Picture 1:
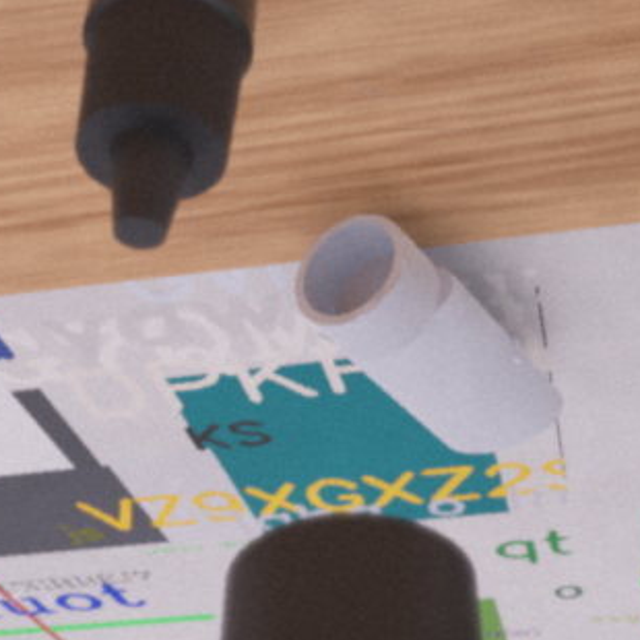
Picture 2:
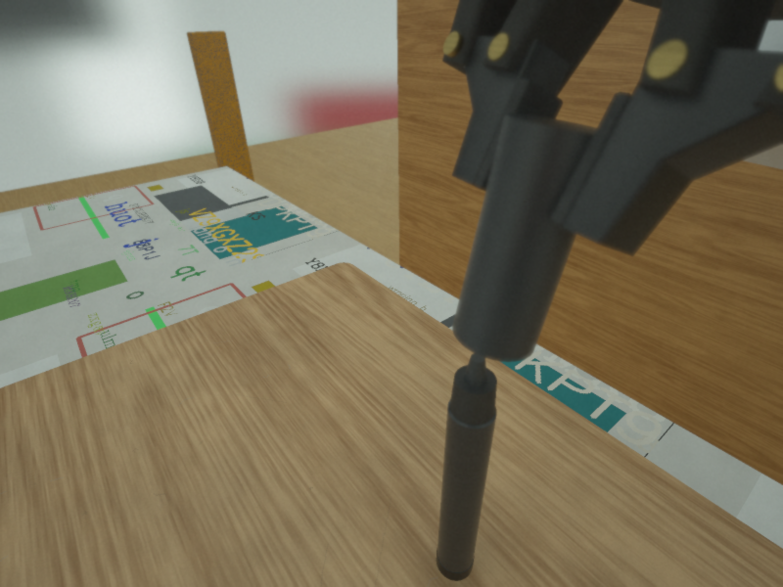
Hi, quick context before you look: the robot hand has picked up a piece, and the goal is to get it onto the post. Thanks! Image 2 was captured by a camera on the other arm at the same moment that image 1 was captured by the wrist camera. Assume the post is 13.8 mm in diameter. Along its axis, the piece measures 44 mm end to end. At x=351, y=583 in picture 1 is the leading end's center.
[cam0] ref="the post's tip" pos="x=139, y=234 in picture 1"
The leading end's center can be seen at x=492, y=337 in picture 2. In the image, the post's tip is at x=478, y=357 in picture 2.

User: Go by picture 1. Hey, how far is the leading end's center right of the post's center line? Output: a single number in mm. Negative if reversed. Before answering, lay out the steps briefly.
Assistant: Leading end at x=351, y=583, post at x=139, y=234
Gap along the axis ≈ 22.9 mm
Pushed straight on, it lands at x=351, y=312
Its miss has a component of 216.9 px right
Scale that way ≈ 12.5 px/mm
Offset = 216.9 / 12.5 = 17.4 mm
Answer: 17.4
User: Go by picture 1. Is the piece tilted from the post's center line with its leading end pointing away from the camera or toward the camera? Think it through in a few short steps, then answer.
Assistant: If it were straight, the piece would be seen about 69° from end-on
It's seen about 59° from end-on
Its rear end leans 69 - 59 = 10° toward the camera, so its leading end points away from the camera
Answer: away
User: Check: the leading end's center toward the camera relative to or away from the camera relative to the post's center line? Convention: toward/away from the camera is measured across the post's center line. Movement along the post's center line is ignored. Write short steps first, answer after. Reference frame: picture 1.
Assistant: Picture 1: leading end at x=351, y=583, post at x=139, y=234
Picture 2: leading end at x=492, y=337, post at x=478, y=357
Let g be the gap along the axis, d the offset away from picture 1's camera, and s the offset to the right in picture 1
s ≈ 17.3 mm
In picture 1 it looks 22.4 mm out along the axis: 0.8 g + 0.59 d - 0.07 s = 22.4
In picture 2 it looks 4.8 mm out along the axis: 0.76 g - 0.37 d - 0.53 s = 4.8
Solving: g = 22.8 mm, d = 9.1 mm
Answer: away
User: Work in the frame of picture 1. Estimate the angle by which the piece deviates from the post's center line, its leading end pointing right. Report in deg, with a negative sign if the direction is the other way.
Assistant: 1
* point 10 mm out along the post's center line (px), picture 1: x=122, y=345
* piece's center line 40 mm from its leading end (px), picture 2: x=550, y=147
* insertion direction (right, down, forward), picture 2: [0.02, 0.84, 0.54]
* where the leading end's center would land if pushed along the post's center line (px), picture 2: x=482, y=410
